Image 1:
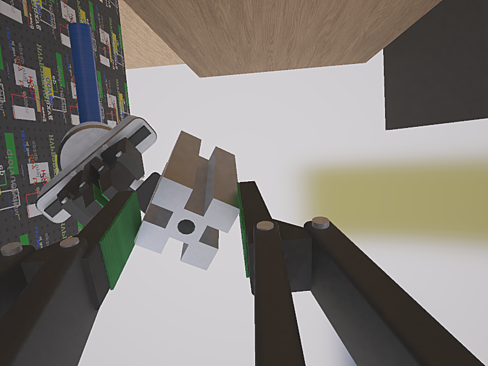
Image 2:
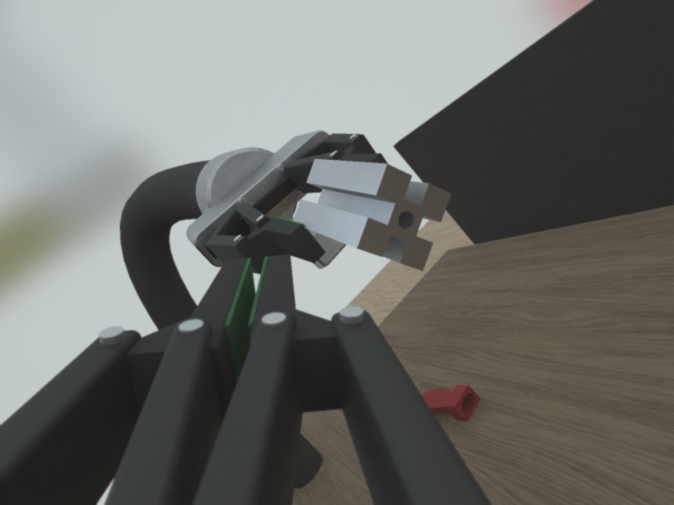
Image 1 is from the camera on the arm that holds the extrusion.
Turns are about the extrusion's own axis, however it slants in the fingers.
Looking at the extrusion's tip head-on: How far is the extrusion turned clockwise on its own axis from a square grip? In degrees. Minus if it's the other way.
-30
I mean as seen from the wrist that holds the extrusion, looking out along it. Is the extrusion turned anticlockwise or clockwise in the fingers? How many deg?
Clockwise, 30 degrees
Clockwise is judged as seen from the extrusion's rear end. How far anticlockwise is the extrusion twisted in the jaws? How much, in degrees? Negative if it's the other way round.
-30
